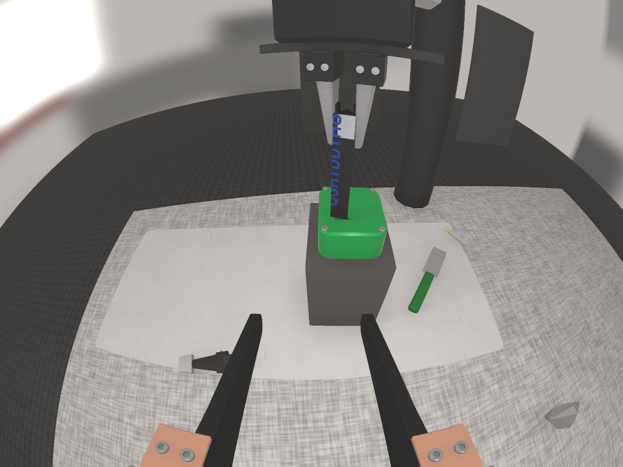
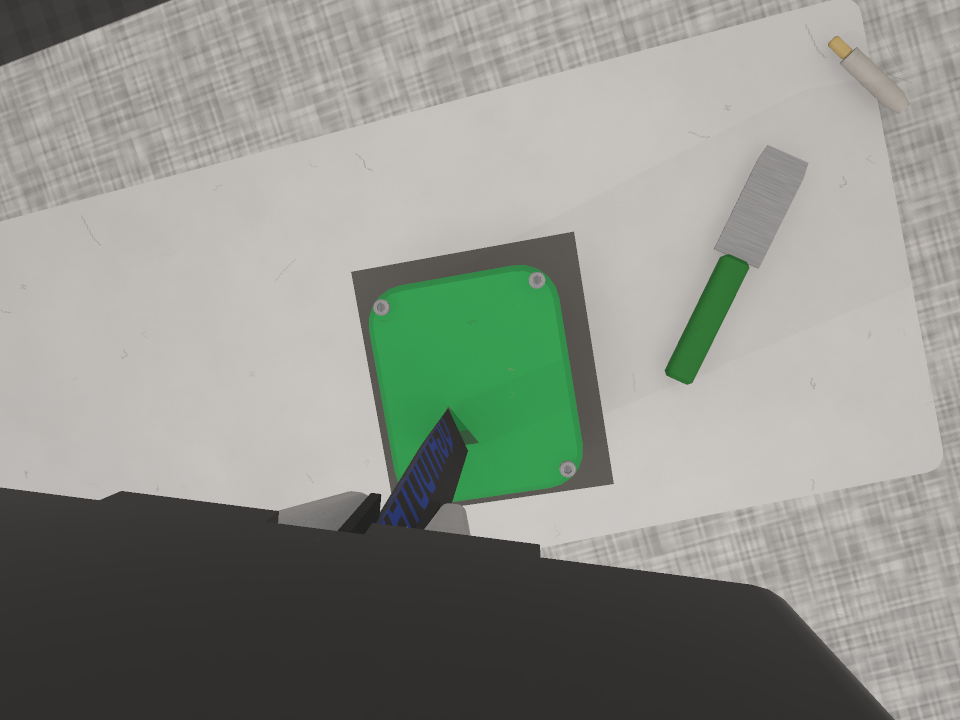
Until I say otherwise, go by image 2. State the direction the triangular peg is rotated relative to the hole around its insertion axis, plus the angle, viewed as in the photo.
clockwise, 16°
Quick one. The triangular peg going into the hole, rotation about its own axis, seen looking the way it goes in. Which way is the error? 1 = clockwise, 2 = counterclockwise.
1
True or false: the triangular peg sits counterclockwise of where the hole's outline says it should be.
False.
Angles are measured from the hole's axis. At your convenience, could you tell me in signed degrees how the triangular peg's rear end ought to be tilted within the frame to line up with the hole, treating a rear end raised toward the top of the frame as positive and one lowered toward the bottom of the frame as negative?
+3°
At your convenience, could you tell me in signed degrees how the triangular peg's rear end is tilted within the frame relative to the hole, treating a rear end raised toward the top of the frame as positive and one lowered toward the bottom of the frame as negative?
-3°
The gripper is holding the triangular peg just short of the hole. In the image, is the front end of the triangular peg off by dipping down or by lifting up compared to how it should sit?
up
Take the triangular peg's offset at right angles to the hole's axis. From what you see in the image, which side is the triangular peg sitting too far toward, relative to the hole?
The left
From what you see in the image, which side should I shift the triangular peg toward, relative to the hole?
The right
